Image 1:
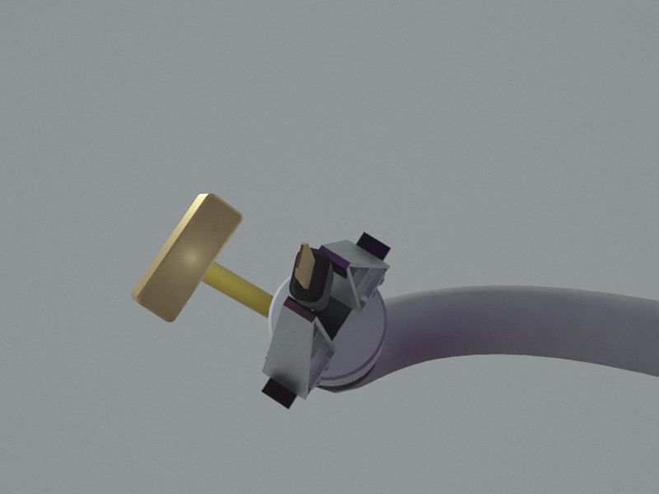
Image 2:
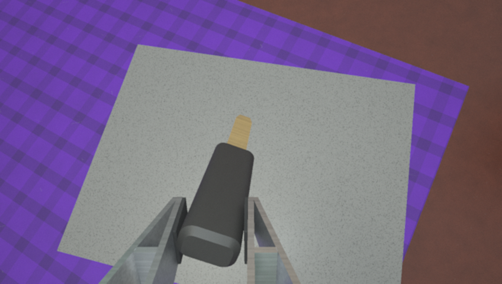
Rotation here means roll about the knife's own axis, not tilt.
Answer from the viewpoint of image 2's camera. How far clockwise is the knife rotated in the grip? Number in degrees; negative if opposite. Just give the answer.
19.3
